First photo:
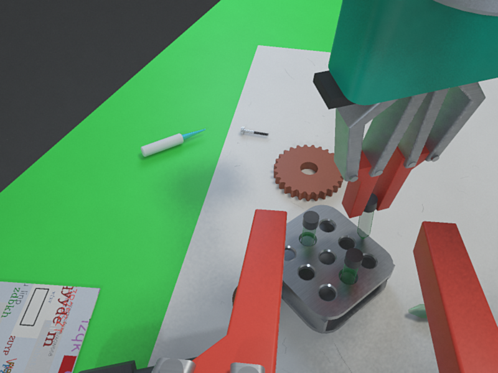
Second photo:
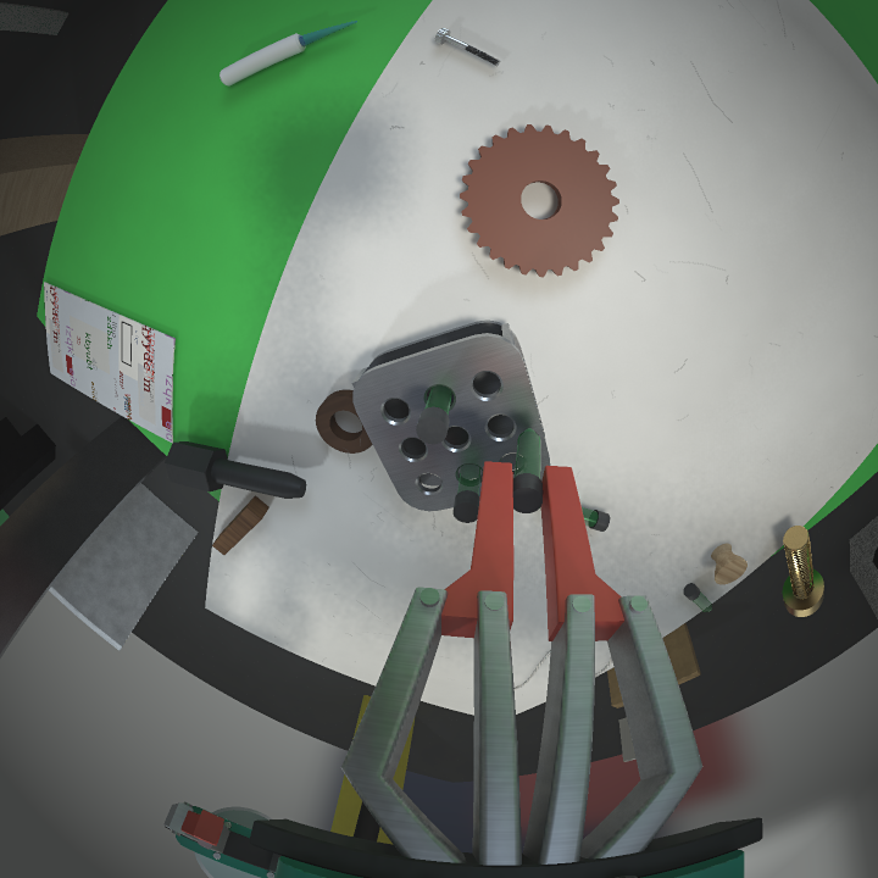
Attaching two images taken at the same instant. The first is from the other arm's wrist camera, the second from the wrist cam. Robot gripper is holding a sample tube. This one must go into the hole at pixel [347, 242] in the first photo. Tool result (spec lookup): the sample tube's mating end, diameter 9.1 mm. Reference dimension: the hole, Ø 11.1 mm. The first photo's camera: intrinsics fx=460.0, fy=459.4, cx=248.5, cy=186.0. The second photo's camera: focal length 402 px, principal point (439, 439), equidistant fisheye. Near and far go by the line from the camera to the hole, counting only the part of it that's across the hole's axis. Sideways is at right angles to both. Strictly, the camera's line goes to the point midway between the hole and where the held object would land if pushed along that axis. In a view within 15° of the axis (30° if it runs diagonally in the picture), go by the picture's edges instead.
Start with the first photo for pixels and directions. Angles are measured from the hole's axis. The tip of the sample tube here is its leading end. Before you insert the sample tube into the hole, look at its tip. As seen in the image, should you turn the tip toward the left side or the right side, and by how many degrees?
The left side, 4 degrees

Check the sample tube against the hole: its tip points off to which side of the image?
Right

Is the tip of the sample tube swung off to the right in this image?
Yes.

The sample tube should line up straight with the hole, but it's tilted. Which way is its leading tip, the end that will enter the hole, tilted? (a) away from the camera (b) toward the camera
a

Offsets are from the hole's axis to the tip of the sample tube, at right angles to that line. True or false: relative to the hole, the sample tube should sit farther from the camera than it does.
False

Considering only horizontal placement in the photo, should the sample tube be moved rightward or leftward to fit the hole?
It should be moved leftward.

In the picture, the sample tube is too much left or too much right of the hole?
Too much right

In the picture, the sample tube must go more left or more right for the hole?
More left
